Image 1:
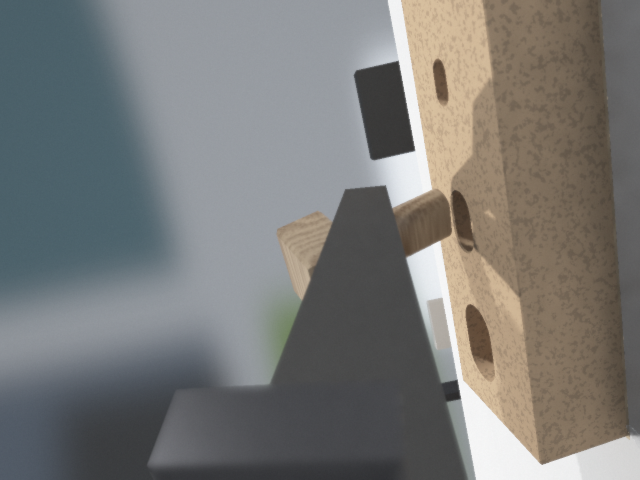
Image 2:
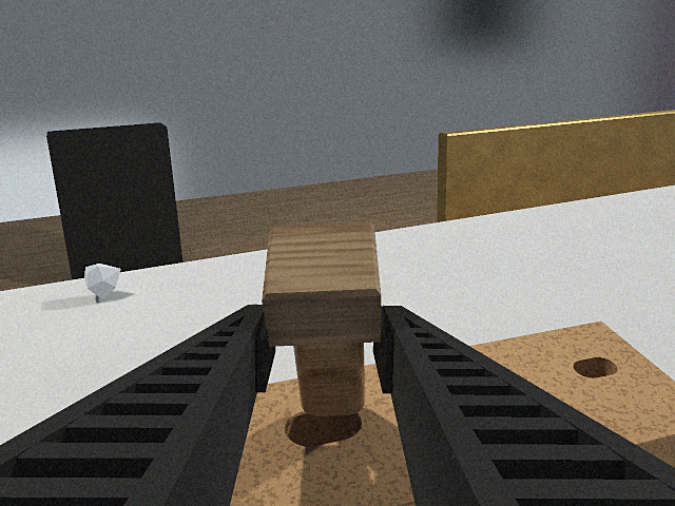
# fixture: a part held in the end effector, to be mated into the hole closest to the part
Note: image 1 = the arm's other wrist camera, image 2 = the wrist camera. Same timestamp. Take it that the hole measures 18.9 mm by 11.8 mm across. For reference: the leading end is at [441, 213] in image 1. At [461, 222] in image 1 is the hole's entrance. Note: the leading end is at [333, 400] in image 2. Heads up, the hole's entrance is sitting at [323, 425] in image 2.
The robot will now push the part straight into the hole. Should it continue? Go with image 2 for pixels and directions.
Not yet. Swing the part's rear end 4° to the right and 12° away from the viewer, pivoting on its leading end. Turn it 17° anticlockwise, as seen from its rear end. Move the part 2 mm to the left and 4 mm toward the viewer. Then push it straight in.
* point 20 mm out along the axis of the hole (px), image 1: [399, 239]
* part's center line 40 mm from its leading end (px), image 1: [326, 268]
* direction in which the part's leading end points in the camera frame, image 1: [0.87, -0.41, 0.26]
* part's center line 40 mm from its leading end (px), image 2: [323, 285]
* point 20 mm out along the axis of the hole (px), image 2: [324, 361]
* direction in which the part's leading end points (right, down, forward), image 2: [0.05, 0.77, 0.64]
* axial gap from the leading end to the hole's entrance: 5 mm
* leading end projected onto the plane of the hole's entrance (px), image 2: [332, 414]
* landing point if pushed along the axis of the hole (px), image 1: [455, 209]
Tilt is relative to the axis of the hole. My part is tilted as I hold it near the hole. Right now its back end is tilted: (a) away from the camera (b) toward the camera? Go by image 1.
b
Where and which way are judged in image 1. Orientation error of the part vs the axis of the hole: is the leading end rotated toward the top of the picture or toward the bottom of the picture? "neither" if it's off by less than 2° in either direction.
up
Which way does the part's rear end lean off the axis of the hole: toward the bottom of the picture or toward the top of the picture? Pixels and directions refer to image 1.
down
